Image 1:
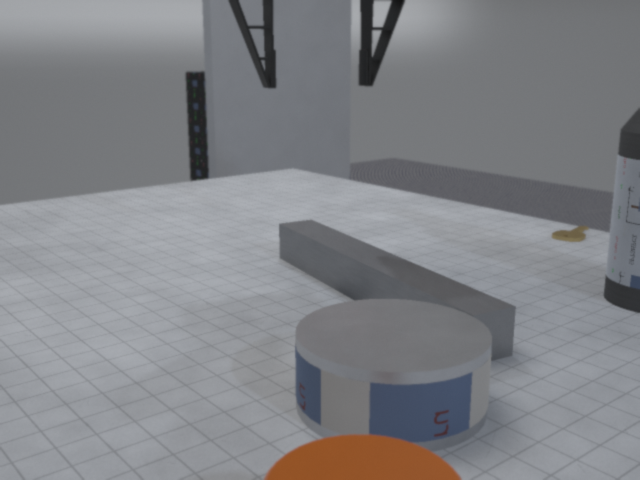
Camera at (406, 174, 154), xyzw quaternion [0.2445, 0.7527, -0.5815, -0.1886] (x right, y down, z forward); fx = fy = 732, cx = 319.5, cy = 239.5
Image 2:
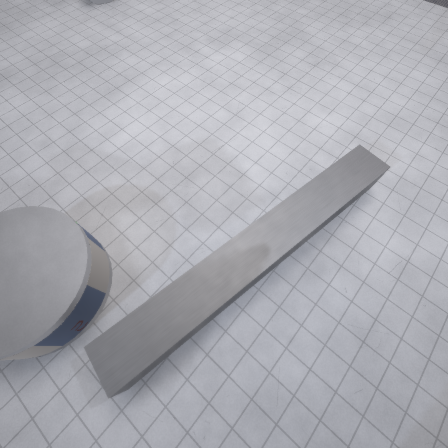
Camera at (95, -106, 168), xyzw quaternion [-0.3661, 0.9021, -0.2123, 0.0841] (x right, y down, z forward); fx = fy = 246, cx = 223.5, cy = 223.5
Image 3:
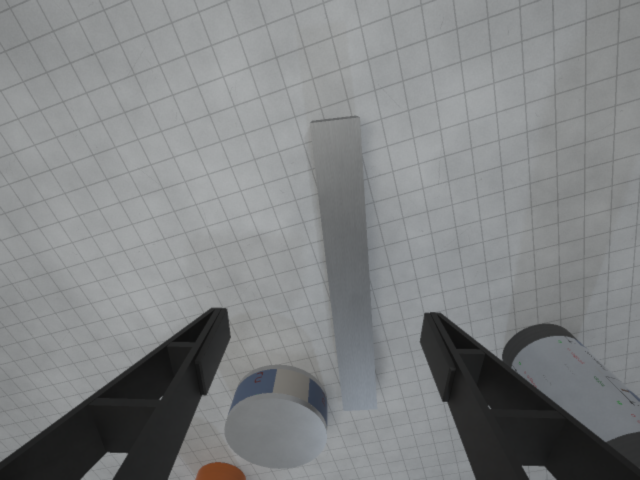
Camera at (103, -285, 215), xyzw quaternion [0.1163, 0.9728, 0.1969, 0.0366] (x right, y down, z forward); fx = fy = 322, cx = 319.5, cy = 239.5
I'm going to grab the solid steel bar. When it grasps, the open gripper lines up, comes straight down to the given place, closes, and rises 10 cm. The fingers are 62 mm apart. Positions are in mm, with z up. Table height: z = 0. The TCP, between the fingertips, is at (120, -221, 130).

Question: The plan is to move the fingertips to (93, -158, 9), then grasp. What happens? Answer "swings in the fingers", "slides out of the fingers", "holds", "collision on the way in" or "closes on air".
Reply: collision on the way in

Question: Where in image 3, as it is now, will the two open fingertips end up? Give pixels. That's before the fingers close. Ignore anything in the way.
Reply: (340, 282) and (425, 283)

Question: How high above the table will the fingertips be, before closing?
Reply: 9 mm
